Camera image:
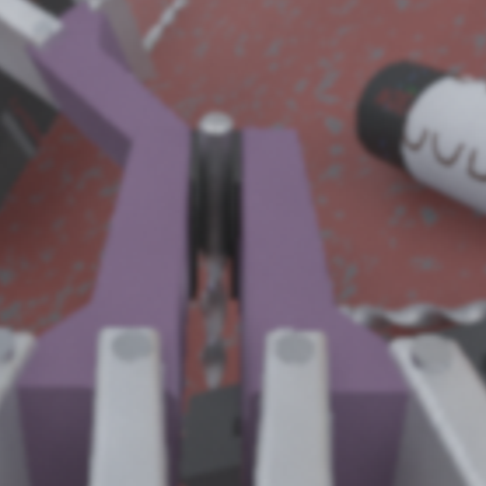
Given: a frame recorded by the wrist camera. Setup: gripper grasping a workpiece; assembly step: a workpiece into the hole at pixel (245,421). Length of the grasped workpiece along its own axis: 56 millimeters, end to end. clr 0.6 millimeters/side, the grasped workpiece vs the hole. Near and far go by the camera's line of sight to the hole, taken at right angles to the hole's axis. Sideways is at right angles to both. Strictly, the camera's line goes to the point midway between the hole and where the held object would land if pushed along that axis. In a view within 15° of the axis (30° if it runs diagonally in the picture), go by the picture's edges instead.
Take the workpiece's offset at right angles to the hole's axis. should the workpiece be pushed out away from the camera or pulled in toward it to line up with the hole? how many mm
pulled in toward the camera, 6.0 mm

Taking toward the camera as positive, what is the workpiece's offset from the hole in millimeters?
-6.0 mm

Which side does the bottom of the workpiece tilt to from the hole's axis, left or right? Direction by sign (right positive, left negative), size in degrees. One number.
-25

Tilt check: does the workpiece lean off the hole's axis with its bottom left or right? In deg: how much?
left, 25°

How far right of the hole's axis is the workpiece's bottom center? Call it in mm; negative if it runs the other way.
-0.3
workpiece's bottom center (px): x=212, y=378
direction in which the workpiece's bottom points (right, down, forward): [-0.01, 0.85, 0.53]
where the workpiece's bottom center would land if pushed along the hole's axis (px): x=230, y=404
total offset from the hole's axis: 6.0 mm
